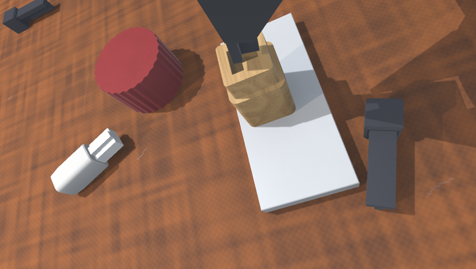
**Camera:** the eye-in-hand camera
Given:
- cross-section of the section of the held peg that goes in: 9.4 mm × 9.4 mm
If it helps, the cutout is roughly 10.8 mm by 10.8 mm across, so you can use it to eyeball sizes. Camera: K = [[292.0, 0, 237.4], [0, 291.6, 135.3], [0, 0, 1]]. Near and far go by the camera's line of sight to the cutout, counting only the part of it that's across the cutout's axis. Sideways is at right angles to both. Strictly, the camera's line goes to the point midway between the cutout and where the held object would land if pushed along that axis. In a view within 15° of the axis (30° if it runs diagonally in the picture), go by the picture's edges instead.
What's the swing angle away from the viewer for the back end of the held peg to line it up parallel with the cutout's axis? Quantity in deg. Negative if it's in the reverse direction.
5
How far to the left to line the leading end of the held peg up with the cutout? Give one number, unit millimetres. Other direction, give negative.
2.1
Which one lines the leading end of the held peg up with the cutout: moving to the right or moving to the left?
Left
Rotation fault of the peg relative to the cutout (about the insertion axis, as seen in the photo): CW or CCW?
CW
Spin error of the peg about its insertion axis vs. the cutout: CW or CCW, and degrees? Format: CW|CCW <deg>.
CW 8
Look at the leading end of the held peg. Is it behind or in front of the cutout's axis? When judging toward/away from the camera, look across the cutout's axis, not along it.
In front
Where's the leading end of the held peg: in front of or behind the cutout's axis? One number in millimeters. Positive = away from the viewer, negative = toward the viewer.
-1.6
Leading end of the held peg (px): (245, 50)
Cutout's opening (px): (242, 57)
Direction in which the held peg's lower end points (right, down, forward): [0.20, 0.32, 0.93]
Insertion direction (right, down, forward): [0.34, 0.33, 0.88]
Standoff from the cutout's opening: 4.4 mm
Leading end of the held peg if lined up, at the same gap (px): (238, 50)
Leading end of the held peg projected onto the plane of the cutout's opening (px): (249, 57)
